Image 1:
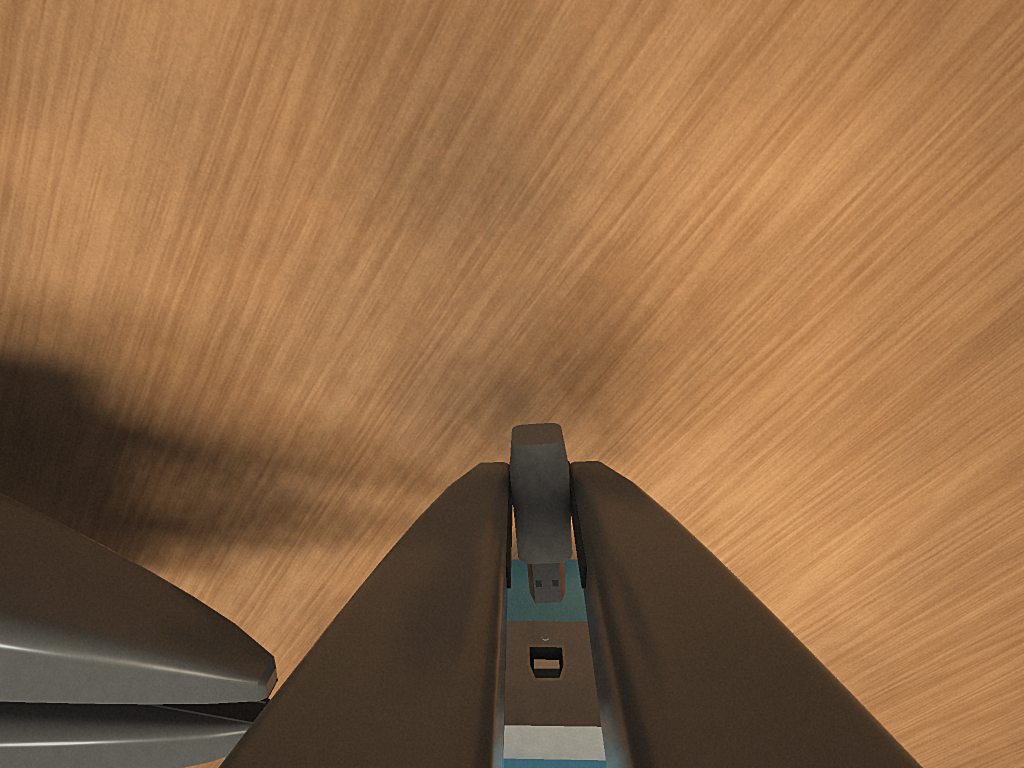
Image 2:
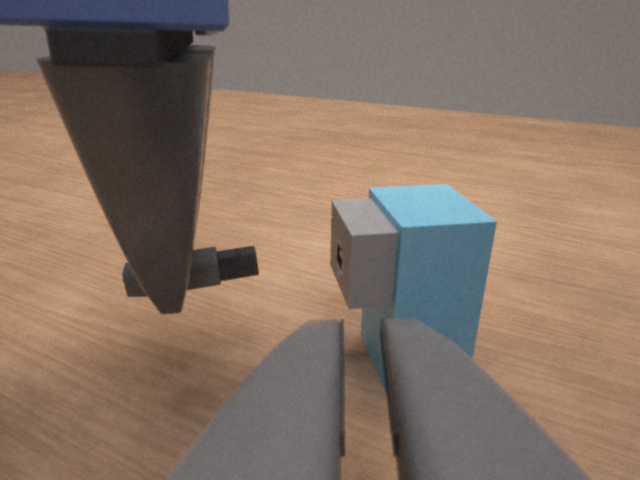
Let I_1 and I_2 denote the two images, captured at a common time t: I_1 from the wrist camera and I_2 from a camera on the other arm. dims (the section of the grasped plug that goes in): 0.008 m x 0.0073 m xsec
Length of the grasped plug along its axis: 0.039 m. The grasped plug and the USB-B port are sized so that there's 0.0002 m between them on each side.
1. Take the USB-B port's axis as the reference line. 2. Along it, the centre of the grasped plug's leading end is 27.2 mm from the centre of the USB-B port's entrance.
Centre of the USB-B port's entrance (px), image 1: (546,662)
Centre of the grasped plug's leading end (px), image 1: (547,590)
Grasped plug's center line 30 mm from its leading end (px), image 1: (539,475)
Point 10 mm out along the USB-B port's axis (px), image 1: (546,636)
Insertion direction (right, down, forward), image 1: [0.04, 0.90, 0.43]
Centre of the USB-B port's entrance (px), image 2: (339,256)
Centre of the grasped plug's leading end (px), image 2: (256,259)
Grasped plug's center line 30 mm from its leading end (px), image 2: (159,274)
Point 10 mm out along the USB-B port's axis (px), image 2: (309,258)
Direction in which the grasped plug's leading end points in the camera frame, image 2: [0.97, -0.15, 0.19]
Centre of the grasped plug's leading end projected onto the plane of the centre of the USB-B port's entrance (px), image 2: (339,253)
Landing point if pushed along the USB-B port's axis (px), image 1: (546,665)
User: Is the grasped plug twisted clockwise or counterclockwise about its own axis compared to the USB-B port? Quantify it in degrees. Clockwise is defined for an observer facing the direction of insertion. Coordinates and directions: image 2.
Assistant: 0 deg
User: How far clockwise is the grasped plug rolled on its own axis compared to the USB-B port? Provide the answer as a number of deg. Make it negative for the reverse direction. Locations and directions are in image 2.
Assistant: 0
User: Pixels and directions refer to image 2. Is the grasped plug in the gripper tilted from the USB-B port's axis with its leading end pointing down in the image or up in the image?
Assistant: Up
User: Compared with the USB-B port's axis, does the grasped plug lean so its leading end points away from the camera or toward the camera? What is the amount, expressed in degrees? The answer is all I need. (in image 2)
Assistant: Away, 1 deg
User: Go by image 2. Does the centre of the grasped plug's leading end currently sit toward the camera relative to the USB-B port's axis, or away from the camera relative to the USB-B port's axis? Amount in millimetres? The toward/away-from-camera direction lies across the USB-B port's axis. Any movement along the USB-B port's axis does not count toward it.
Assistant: Toward, 0.4 mm
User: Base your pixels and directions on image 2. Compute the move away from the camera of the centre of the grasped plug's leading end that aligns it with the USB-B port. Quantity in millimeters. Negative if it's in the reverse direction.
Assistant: 0.4
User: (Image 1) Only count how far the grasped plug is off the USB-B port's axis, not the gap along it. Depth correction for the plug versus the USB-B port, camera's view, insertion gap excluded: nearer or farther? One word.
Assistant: farther
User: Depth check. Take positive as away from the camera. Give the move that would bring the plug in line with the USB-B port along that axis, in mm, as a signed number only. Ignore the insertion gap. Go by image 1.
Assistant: +0.9
